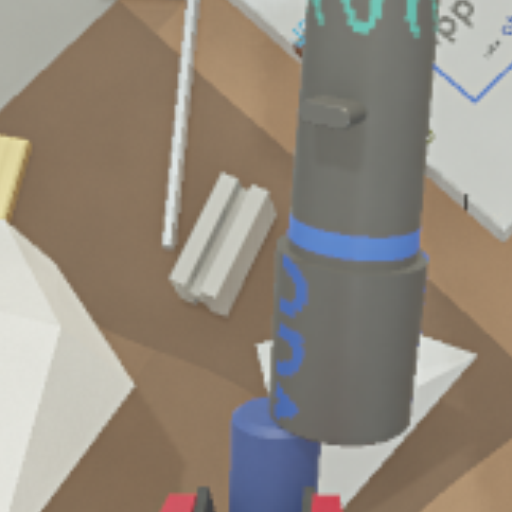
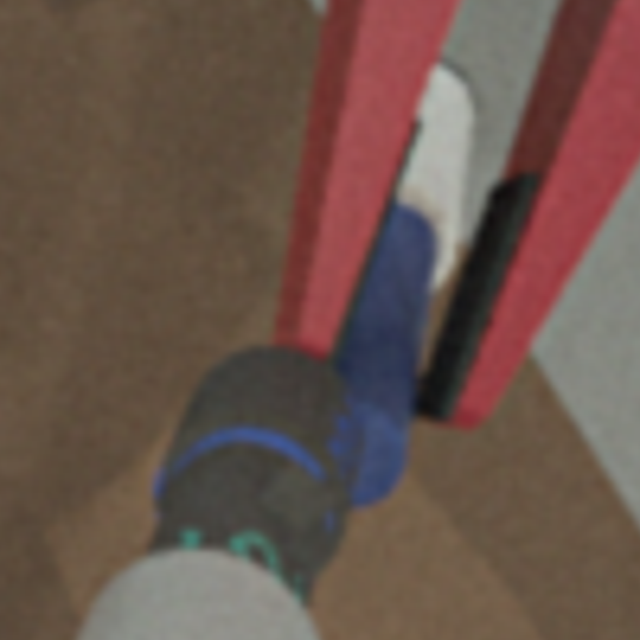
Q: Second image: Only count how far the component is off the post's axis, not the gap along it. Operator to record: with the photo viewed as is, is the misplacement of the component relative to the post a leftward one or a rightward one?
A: Leftward
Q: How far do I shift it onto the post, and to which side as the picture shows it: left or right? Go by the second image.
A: 5.8 mm to the right
